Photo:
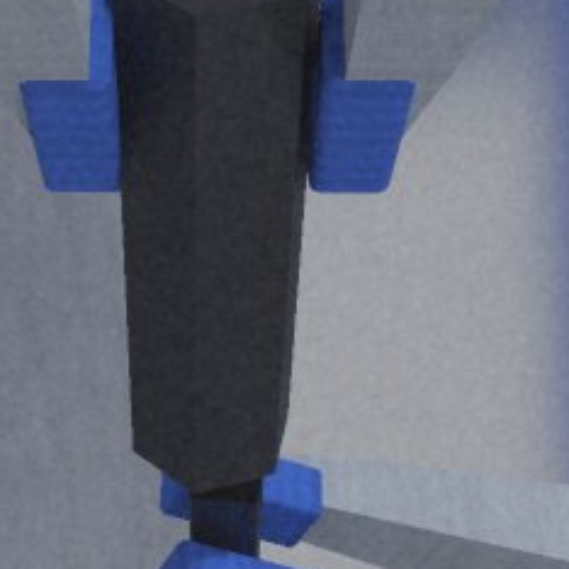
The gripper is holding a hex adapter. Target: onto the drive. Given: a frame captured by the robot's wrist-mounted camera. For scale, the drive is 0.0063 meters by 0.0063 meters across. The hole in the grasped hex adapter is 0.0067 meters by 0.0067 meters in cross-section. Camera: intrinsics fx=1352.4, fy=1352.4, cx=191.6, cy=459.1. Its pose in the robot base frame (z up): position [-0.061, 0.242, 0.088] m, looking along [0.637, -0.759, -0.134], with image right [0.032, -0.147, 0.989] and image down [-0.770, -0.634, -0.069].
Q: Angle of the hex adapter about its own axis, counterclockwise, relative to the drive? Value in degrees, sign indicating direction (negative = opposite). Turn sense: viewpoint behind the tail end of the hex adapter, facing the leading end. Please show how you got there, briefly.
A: Across its leading end, its midline runs from (138, 452) to (283, 418)
Matched to the drive, that would run from (135, 428) to (287, 441)
So it's rolled about 25° counterclockwise
Final answer: 25

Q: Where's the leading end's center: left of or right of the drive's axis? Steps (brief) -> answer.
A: Leading end at (211, 435), drive at (227, 473)
Gap along the axis ≈ 4.9 mm
Pushed straight on, it lands at (211, 470)
Its miss has a component of 15.9 px left
Scale that way ≈ 11.0 px/mm
Offset = 15.9 / 11.0 = 1.4 mm
Final answer: Left

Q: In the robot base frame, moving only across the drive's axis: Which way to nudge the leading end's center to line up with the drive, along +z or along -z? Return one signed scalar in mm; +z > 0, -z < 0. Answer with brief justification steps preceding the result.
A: Move right ≈ 1.4 mm, along [0.01, -0.14, 0.99]
Move farther from the camera ≈ -0.4 mm, along [1.00, 0.00, -0.01]
z: 1.4 × 0.99 + -0.4 × -0.01 = 1.4 mm
Final answer: 1.4

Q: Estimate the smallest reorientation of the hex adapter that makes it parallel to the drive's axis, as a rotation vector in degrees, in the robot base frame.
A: [-1, 0, 2]

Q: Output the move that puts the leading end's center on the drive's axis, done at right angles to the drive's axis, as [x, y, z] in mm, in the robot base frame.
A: [-0.4, -0.2, 1.4]

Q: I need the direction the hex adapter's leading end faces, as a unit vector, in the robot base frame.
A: [-0.04, -0.99, -0.15]

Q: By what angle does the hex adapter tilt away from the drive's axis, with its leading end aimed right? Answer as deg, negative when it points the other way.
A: -1

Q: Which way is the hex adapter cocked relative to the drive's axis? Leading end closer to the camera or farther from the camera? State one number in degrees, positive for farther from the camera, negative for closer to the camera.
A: -2

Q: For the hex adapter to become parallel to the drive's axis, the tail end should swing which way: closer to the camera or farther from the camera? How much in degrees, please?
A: 2° closer
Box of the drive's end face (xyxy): [188, 444, 265, 503]
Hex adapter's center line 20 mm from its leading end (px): (214, 259)
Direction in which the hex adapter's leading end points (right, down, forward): [0.00, 0.67, 0.75]
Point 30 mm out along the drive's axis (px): (231, 217)
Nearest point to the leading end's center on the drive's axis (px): (227, 438)
